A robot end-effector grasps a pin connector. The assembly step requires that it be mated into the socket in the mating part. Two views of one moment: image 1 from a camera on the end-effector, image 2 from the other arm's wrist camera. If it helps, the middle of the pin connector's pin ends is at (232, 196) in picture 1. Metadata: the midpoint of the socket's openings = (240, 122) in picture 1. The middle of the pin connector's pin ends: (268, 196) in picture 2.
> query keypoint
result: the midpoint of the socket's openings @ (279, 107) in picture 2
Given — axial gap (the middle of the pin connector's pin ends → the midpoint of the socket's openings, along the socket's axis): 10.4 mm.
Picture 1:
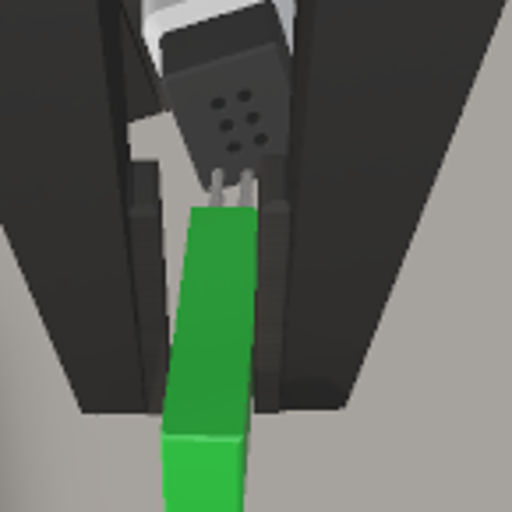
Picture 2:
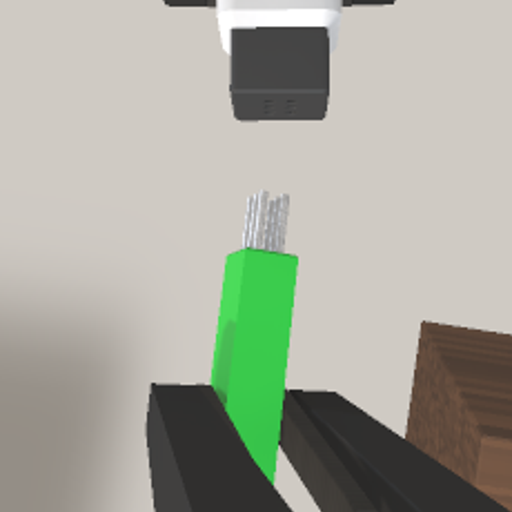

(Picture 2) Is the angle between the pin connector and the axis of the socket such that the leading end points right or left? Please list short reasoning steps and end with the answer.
Leading end at (268, 196)
20 mm back along its center line: (247, 376)
If it were straight, that would be at (269, 378)
The difference has a component of 21.8 px left
At about 9.15 px/mm, that's 21.8 / 9.15 = 2.4 mm
Its back end leans asin(2.4 / 20) = 7° that way, so its leading end points right
Answer: right
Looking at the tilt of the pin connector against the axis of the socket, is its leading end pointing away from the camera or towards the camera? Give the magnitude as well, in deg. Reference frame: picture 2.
1 degree away
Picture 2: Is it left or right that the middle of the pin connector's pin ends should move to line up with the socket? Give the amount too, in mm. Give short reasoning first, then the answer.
Leading end at (268, 196), socket at (279, 107)
Gap along the axis ≈ 10.4 mm
Pushed straight in, it lands at (268, 108)
Its miss has a component of 11.4 px left
Scale that way ≈ 8.51 px/mm
Offset = 11.4 / 8.51 = 1.3 mm
Answer: 1.3 mm right
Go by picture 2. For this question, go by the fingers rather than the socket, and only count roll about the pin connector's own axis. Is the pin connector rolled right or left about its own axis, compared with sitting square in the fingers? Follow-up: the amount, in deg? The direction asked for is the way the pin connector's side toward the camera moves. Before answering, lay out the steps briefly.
Across its leading end, its midline runs from (255, 193) to (282, 198)
Square in the fingers, that would run from (255, 193) to (282, 198)
So it's rolled about 0°
Answer: 0 degrees
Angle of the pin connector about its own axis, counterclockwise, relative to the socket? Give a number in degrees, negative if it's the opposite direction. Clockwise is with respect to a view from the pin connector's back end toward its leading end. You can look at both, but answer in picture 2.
-17
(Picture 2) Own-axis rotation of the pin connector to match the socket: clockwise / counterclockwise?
counterclockwise
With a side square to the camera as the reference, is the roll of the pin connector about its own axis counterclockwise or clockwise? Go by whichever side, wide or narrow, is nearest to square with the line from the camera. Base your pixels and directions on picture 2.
clockwise
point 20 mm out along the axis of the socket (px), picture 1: (252, 257)
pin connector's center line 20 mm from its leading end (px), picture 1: (216, 350)
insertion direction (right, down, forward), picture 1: [0.01, -0.72, 0.69]
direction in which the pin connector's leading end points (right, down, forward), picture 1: [0.12, -0.74, 0.66]
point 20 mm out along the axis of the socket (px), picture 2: (280, 281)
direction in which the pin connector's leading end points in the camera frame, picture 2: [0.13, -0.94, 0.30]
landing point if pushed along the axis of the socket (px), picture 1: (227, 129)
